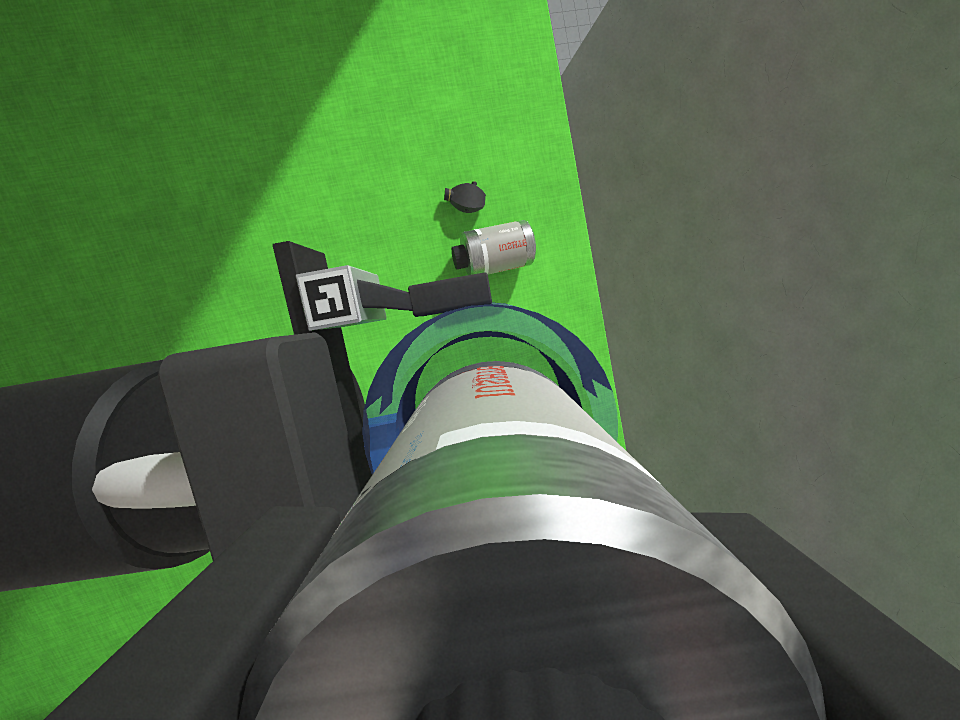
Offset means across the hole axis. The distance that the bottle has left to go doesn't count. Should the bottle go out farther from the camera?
No
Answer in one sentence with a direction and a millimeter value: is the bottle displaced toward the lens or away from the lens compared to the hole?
It is displaced 2.2 mm away from the lens.
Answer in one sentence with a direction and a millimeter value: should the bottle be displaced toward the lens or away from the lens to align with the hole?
It should be displaced 2.2 mm toward the lens.
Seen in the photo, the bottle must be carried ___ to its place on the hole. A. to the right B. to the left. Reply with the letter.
B
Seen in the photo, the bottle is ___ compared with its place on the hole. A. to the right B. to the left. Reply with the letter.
A
